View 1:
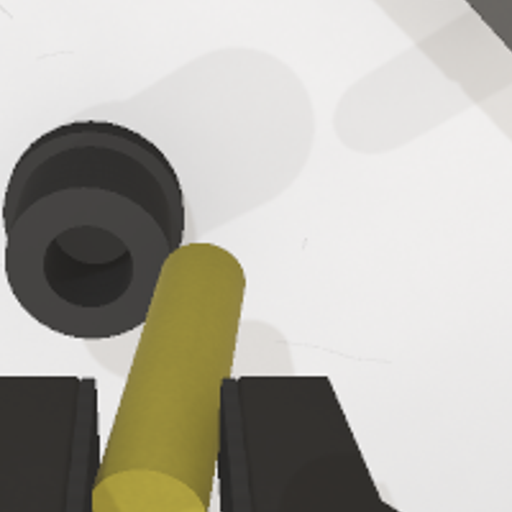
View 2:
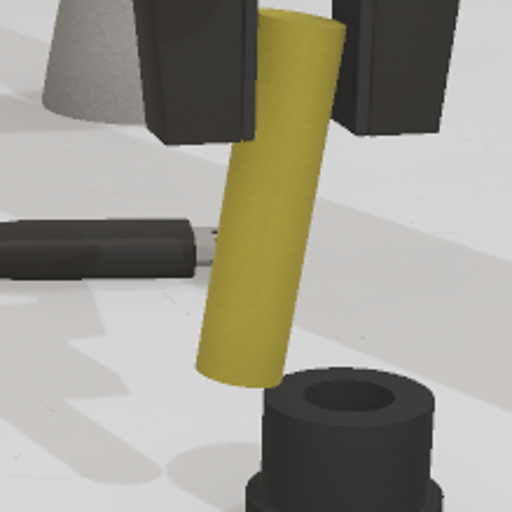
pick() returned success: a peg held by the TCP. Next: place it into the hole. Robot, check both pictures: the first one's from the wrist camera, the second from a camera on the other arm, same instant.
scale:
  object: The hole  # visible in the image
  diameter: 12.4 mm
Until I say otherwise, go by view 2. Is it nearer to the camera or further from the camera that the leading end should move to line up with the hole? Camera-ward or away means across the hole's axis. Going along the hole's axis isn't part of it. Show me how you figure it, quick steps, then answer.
View 2: leading end at [238, 373], hole at [348, 395]
View 1: leading end at [202, 282], hole at [88, 267]
Let g be the gap along the axis, d the offset away from view 2's camera, and s the offset to the right in view 2
s ≈ -14.6 mm
In view 2 it looks 2.3 mm out along the axis: 0.94 g + 0.34 d + 0.01 s = 2.3
In view 1 it looks -0.2 mm out along the axis: 0.48 g + 0.87 d - 0.14 s = -0.2
Solving: g = 4.4 mm, d = -5.0 mm
=> Further
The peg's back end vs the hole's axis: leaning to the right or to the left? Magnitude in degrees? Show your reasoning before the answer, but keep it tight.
Leading end at [238, 373]
30 mm back along its center line: [278, 145]
If it were straight, that would be at [243, 144]
The difference has a component of 35.1 px to the right
At about 8.05 px/mm, that's 35.1 / 8.05 = 4.4 mm
Its back end leans asin(4.4 / 30) = 8° that way, so its leading end points to the left
=> Right, 8°
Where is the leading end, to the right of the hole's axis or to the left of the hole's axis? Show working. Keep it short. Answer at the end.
Leading end at [238, 373], hole at [348, 395]
Gap along the axis ≈ 4.4 mm
Pushed straight in, it lands at [237, 405]
Its miss has a component of 110.6 px to the left
Scale that way ≈ 7.56 px/mm
Offset = 110.6 / 7.56 = 14.6 mm
=> Left
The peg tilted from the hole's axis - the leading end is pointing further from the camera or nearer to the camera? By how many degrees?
Nearer, 3°
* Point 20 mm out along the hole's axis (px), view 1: [78, 348]
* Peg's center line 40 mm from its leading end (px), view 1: [156, 477]
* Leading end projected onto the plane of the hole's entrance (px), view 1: [201, 266]
